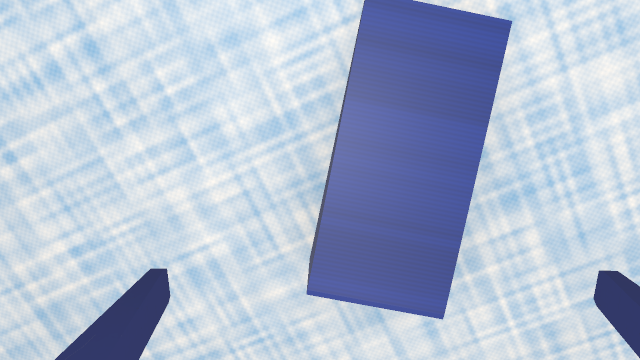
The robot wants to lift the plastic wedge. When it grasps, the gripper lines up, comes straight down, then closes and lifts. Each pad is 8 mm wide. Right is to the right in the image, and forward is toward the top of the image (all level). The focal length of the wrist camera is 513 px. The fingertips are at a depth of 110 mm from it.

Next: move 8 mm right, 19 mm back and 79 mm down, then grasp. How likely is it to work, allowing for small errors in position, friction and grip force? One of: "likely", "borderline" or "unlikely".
borderline
